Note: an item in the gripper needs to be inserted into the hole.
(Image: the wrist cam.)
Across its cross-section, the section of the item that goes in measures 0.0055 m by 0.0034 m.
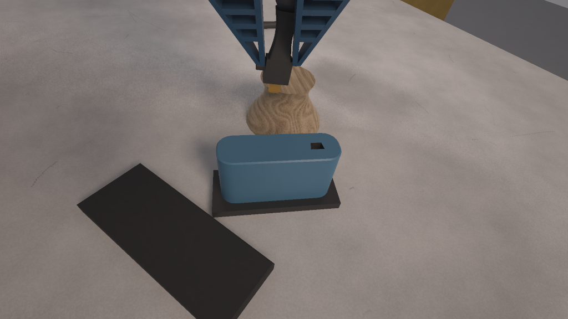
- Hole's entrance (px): x=316, y=145
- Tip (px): x=273, y=91
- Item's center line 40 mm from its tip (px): x=290, y=0
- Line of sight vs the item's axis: 57°
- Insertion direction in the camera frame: [-0.09, 0.67, 0.74]
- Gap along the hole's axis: 9.1 mm
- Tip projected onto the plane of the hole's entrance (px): x=272, y=106

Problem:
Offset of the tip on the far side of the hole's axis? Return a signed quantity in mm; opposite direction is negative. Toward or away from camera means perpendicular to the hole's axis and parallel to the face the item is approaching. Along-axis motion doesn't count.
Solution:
23.2

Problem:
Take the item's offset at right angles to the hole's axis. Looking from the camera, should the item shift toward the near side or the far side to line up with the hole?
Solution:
Near side

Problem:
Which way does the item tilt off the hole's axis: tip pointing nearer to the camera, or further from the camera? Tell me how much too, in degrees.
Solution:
Nearer, 2°

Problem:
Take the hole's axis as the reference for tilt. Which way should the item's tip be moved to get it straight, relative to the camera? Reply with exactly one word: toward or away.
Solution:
away

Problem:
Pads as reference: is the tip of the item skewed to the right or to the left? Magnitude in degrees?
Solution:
Left, 10°

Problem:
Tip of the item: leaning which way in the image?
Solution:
Left

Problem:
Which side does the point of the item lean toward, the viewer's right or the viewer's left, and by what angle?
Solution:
The viewer's left, 5°

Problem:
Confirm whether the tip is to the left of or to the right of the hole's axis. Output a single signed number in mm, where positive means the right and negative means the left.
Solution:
-23.9
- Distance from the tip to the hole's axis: 33.3 mm
